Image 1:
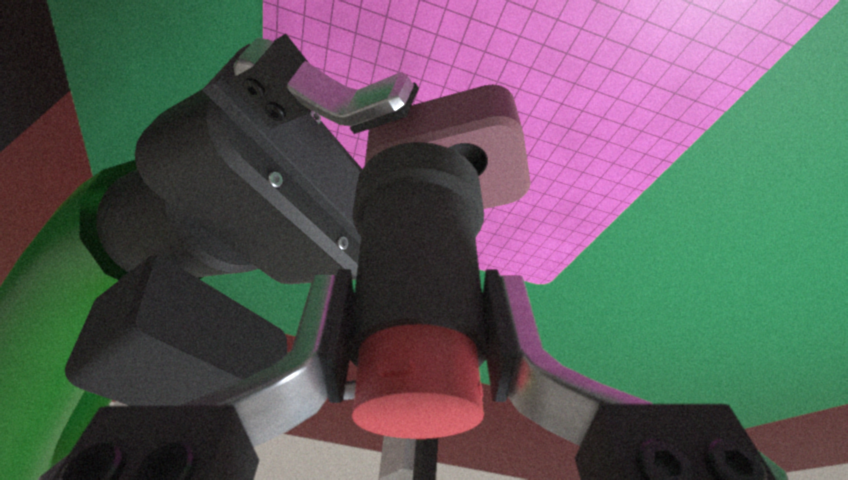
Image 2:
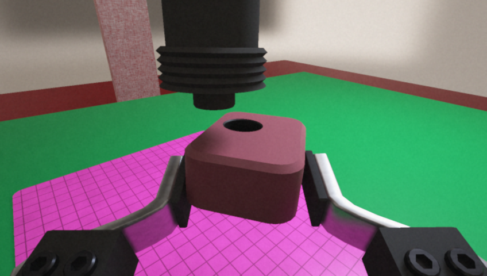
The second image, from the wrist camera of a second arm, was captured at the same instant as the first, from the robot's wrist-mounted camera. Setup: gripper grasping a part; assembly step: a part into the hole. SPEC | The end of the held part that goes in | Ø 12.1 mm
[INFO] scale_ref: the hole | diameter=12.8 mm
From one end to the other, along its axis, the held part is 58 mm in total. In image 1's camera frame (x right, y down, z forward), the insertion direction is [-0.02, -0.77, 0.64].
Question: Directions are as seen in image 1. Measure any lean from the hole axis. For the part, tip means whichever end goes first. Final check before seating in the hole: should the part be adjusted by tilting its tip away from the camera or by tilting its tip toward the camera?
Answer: It should be adjusted by tilting its tip 2° toward the camera.
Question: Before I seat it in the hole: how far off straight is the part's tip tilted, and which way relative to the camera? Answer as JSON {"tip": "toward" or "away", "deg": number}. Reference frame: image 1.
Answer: {"tip": "away", "deg": 2}
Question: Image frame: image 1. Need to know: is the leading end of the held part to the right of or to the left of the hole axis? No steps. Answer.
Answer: Left
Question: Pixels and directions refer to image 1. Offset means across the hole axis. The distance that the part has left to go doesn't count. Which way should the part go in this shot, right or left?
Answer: It should go right.
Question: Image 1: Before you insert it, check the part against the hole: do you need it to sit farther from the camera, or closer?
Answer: Farther
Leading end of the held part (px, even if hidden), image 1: (418, 176)
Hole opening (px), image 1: (462, 163)
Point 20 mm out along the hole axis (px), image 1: (468, 219)
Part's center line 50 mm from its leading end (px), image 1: (418, 369)
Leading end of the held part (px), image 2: (214, 105)
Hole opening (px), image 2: (242, 124)
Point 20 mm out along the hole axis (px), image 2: (246, 63)
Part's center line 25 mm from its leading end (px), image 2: (211, 9)
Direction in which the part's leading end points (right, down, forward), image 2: [-0.02, 0.94, 0.35]
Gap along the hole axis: 8 mm
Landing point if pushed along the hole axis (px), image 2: (214, 132)
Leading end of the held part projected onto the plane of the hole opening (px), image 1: (418, 154)
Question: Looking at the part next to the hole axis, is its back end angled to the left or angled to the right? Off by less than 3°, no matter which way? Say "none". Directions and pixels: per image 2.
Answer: none
